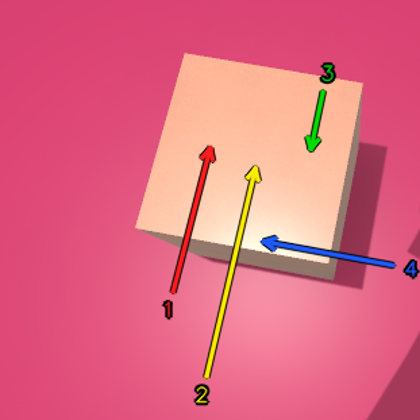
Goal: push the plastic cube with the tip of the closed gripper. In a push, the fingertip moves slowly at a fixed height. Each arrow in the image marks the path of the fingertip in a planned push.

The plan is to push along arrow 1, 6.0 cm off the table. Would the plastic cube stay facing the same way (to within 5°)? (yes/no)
no
